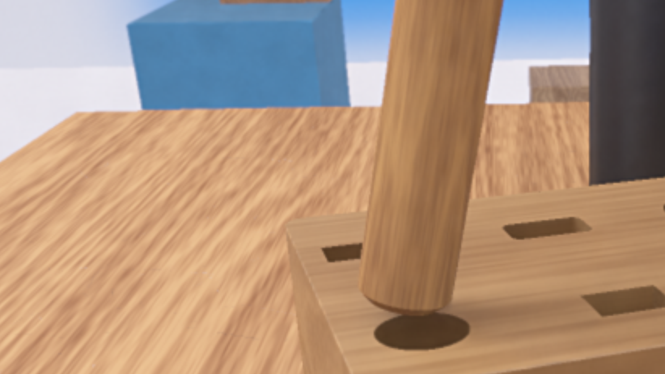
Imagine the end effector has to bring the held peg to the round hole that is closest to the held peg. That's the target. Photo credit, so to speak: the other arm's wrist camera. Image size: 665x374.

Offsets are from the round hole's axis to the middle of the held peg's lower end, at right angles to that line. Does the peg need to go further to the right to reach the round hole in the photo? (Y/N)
Y
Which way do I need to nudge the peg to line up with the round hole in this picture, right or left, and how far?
Right, 3.1 mm
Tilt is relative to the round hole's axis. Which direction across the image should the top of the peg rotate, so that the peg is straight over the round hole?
Left
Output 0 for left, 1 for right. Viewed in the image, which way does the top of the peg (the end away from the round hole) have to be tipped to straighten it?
0
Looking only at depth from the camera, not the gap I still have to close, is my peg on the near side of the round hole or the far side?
It's on the far side.
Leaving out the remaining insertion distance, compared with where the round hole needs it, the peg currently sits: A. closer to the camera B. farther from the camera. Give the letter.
B
